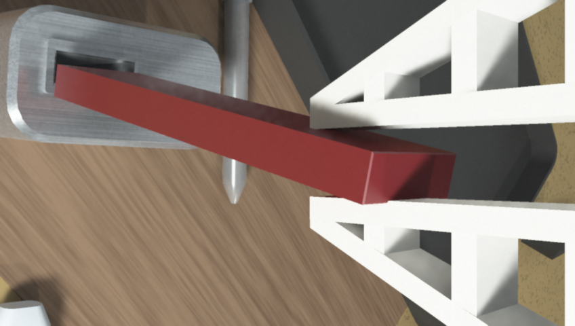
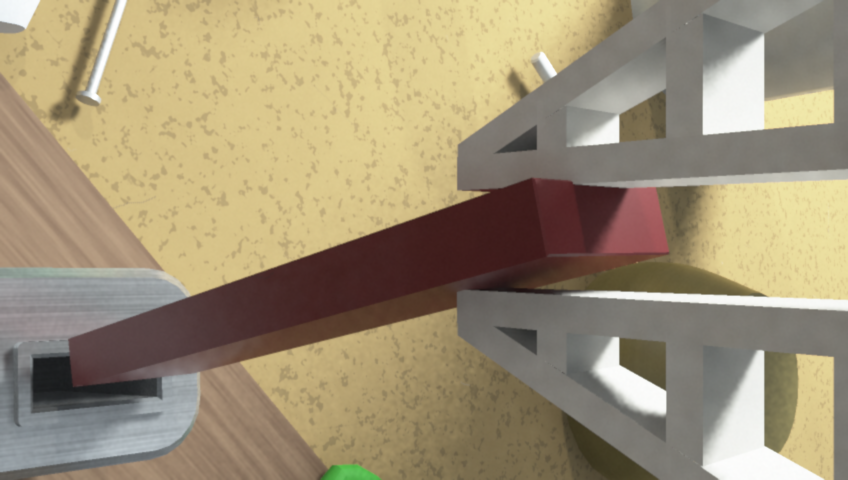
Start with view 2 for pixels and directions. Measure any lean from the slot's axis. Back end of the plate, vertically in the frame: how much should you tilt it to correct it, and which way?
8.6°, down
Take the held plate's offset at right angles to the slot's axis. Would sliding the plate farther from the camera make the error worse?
Yes
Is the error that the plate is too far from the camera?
Yes
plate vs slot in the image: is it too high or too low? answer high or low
high
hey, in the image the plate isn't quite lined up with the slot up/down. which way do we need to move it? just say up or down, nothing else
down
